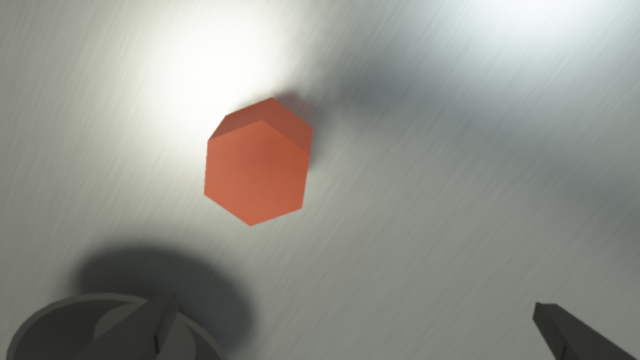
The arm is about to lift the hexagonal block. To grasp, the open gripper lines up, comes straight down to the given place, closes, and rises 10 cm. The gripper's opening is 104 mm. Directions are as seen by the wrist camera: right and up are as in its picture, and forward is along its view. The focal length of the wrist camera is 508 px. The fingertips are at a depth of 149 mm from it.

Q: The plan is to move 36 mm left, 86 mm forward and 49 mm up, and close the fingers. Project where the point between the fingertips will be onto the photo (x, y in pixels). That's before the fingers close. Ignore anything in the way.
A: [264, 152]

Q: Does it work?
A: Yes

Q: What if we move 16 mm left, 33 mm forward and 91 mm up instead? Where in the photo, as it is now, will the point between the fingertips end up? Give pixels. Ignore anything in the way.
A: [304, 27]

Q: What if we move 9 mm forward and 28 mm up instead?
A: [353, 209]

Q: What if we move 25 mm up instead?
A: [355, 220]

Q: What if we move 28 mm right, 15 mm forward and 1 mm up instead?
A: [438, 291]

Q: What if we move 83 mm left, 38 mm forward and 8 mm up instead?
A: [123, 257]

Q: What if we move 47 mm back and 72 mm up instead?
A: [371, 2]

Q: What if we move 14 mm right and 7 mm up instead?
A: [404, 282]
